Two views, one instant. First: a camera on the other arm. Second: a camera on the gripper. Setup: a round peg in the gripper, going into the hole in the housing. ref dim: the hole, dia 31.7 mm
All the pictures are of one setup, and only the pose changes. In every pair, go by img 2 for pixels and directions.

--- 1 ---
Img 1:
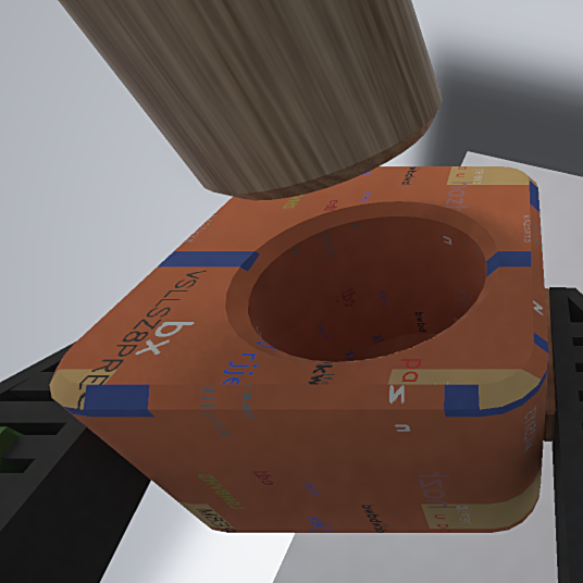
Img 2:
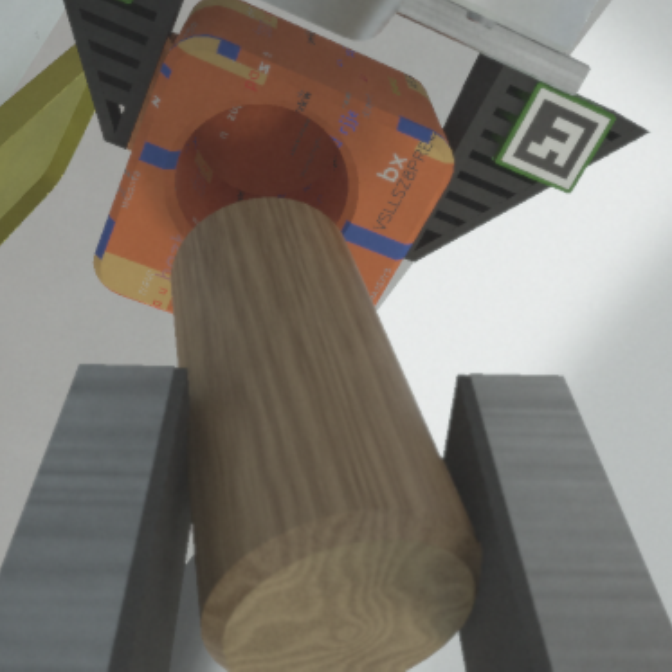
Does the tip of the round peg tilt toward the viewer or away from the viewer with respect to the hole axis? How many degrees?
2° toward
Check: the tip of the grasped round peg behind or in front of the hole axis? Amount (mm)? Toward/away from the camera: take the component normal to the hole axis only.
8.1 mm behind
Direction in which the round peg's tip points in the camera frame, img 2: [-0.19, -0.53, 0.82]
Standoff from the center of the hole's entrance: 13.6 mm

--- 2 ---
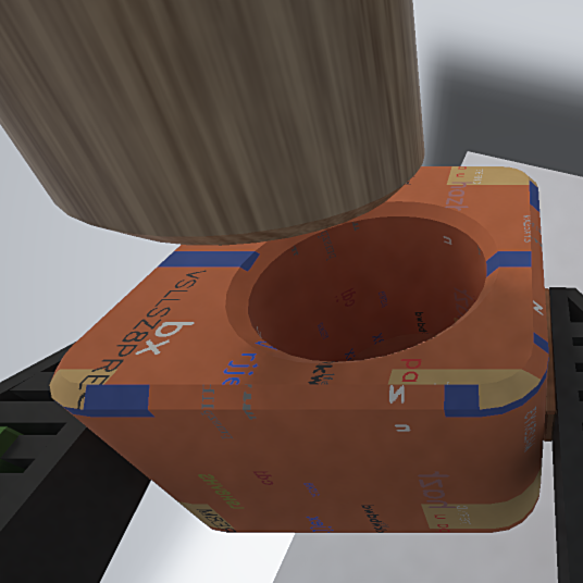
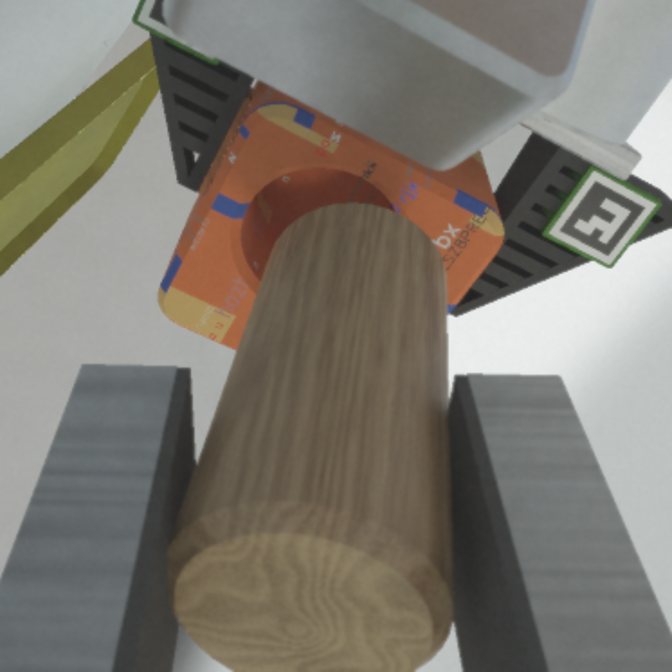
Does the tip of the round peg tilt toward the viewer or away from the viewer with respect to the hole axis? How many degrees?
0°
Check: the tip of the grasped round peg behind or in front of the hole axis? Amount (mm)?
4.4 mm in front
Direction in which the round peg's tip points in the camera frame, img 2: [0.14, -0.51, 0.85]
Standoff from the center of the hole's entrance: 16.3 mm

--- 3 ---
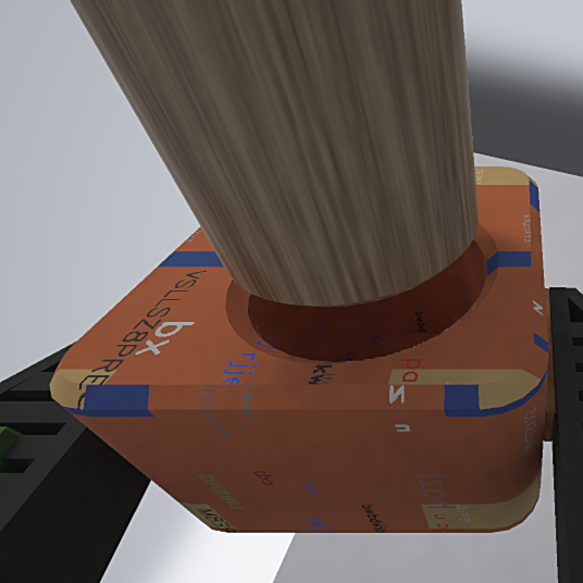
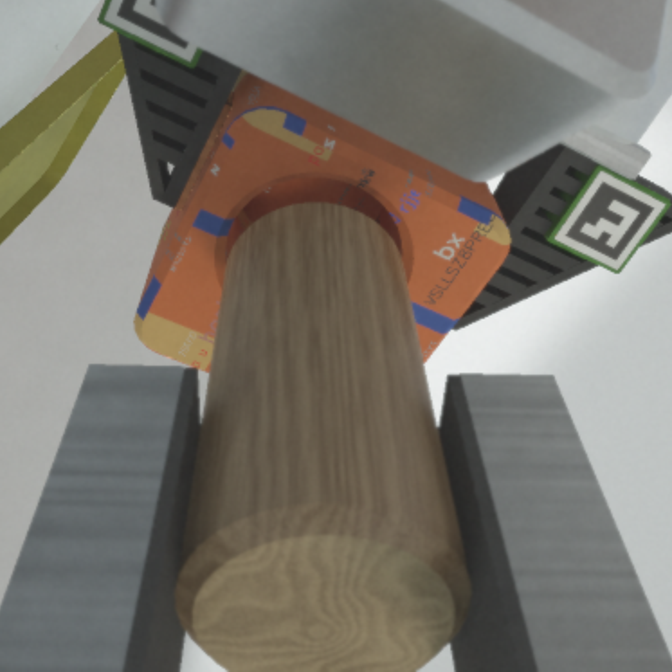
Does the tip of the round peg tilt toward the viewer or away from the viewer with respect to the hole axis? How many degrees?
0°
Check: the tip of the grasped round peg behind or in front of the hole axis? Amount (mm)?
0.0 mm
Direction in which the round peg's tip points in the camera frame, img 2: [-0.01, -0.51, 0.86]
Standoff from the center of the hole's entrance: 4.2 mm

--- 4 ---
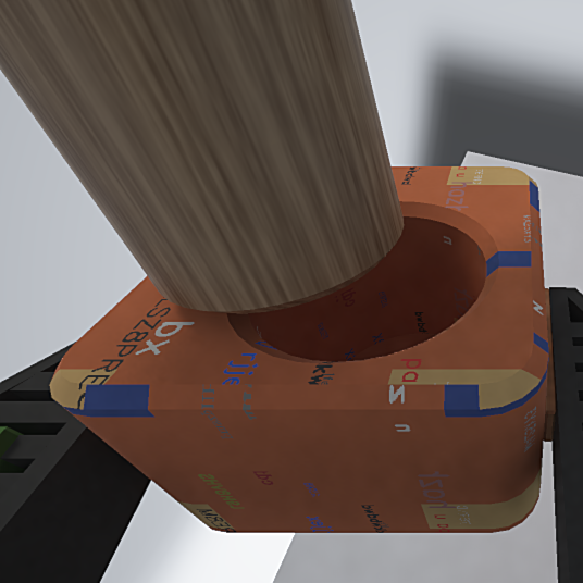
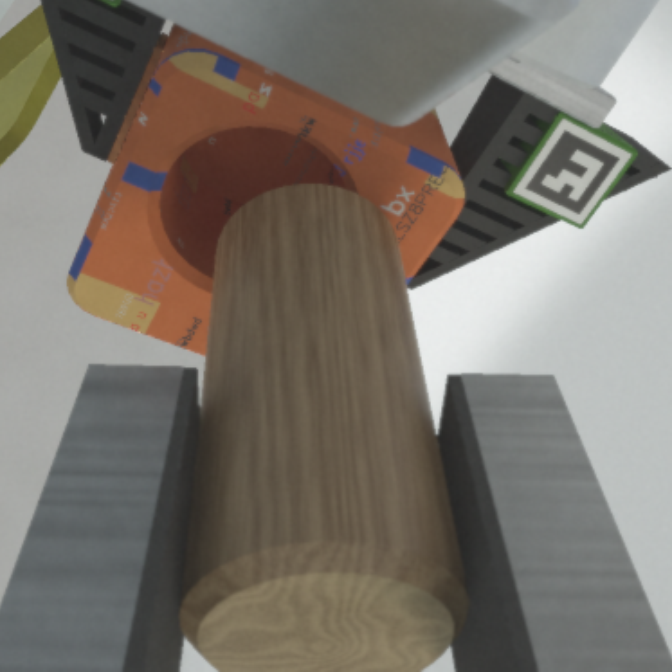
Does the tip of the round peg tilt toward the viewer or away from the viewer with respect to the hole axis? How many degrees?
4° toward
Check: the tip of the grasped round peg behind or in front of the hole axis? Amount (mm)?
5.8 mm behind
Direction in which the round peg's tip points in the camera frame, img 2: [-0.03, -0.61, 0.79]
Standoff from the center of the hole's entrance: 1.1 mm

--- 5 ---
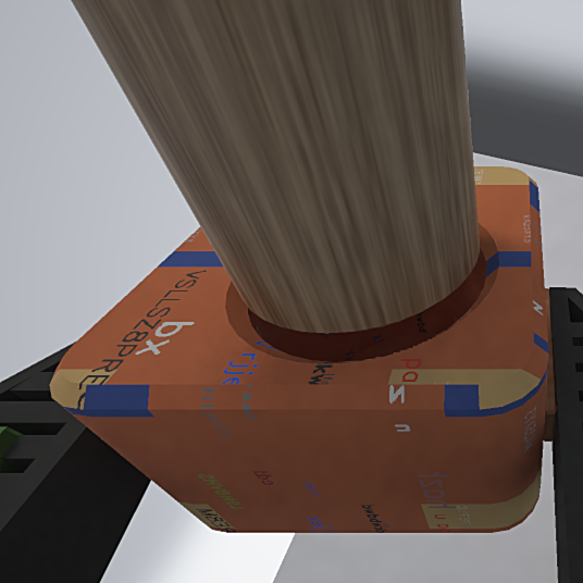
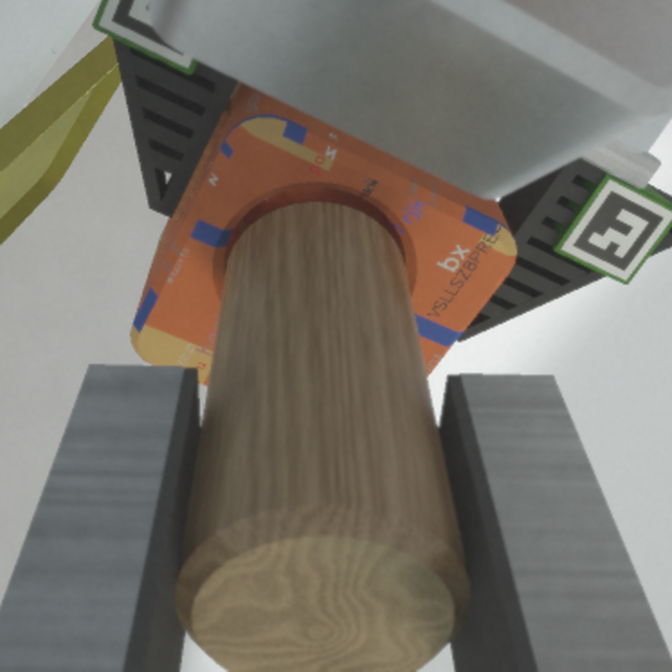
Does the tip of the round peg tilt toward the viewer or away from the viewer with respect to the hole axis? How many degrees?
0°
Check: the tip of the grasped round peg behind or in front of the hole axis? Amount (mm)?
0.1 mm behind
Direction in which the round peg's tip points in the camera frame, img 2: [0.00, -0.51, 0.86]
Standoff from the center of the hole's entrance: 0.2 mm
